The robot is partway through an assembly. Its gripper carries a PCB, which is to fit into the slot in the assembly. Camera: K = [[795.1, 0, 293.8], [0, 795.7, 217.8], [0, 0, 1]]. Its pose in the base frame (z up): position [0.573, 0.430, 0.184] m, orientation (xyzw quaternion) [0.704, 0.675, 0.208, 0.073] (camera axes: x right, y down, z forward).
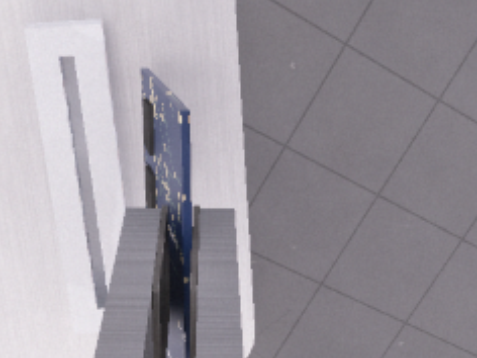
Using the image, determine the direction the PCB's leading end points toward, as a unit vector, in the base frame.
[0.08, -0.11, -0.99]

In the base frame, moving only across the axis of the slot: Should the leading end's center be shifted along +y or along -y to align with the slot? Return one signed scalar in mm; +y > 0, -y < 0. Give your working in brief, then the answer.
Move right ≈ -13.8 mm, along [0.11, 0.99, 0.00]
Move farther from the camera ≈ -0.4 mm, along [0.99, -0.11, 0.00]
y: -13.8 × 0.99 + -0.4 × -0.11 = -13.6 mm
Final answer: -13.6

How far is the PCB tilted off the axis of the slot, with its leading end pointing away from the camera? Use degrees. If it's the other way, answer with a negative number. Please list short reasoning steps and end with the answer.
Leading end at [148, 201]
50 mm back along its center line: [187, 285]
If it were straight, that would be at [157, 309]
The difference has a component of 22.6 px closer to the camera
At about 5.26 px/mm, that's 22.6 / 5.26 = 4.3 mm
Its back end leans asin(4.3 / 50) = 5° that way, so its leading end points farther from the camera
Final answer: 5

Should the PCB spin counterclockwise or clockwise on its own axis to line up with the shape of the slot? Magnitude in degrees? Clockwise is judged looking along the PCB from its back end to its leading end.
Counterclockwise, 4°

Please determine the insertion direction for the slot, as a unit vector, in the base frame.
[0.00, 0.00, -1.00]

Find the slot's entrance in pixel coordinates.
[86, 190]

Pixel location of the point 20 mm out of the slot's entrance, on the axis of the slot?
[82, 225]

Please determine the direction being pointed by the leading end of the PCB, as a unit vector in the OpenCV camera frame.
[-0.30, -0.30, 0.91]

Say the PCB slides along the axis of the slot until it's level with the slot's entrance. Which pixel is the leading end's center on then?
[148, 193]

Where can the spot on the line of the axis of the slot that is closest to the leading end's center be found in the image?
[85, 198]
